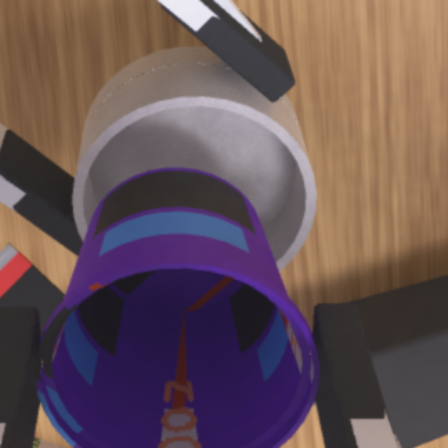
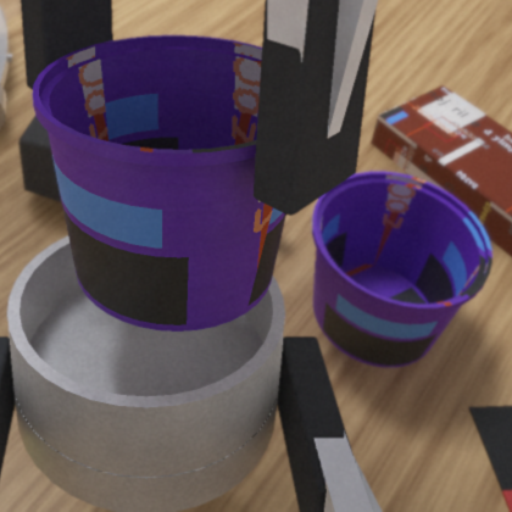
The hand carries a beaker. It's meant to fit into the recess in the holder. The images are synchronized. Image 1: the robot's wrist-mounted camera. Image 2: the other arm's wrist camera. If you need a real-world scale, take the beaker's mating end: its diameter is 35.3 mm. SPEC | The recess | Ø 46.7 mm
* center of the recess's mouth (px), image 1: (194, 204)
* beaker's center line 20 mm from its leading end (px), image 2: (174, 165)
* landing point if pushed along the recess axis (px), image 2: (173, 300)
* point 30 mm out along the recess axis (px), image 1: (199, 305)
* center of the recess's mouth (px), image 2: (146, 297)
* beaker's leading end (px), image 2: (173, 261)

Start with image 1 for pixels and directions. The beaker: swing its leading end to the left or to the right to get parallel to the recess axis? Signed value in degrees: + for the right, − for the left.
0
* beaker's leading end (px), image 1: (175, 242)
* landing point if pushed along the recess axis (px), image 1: (174, 216)
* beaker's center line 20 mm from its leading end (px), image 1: (176, 313)
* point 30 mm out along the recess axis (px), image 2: (146, 155)

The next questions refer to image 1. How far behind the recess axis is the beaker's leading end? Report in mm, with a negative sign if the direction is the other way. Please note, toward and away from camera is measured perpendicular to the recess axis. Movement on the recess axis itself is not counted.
2.8

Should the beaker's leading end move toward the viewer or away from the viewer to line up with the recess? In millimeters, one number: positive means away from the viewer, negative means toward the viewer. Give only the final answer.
-2.8
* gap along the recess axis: 8.8 mm

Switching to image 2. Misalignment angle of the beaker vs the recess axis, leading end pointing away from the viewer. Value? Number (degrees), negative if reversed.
0
